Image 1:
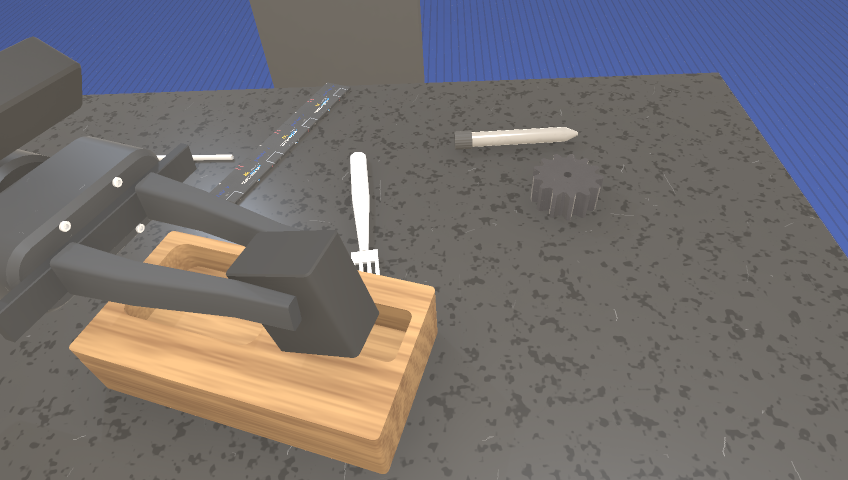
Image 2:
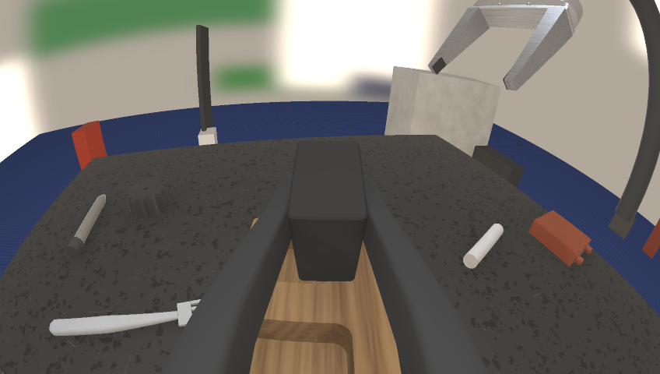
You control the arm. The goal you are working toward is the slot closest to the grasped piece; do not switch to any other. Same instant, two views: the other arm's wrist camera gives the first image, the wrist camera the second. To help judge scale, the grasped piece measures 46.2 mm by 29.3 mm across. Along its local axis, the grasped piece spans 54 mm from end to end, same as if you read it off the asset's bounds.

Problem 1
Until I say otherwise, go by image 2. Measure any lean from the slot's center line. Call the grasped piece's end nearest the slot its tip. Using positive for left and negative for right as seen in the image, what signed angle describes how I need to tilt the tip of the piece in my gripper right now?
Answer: 3°
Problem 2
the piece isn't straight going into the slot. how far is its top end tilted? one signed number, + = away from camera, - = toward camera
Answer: -16°
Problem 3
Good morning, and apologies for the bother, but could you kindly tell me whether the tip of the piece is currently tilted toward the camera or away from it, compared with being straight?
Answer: Away
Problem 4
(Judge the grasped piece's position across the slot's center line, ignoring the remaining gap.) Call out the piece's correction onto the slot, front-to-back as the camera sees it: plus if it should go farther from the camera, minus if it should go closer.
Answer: +7.5 mm
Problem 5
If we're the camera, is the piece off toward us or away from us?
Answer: toward us
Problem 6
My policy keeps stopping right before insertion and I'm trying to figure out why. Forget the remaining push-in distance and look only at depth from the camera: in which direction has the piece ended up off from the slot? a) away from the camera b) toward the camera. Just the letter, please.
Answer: b
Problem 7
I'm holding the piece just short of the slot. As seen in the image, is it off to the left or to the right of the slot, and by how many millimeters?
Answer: To the right, 15.3 mm
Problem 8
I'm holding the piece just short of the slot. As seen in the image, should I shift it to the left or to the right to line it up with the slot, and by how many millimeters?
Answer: To the left, 15.3 mm
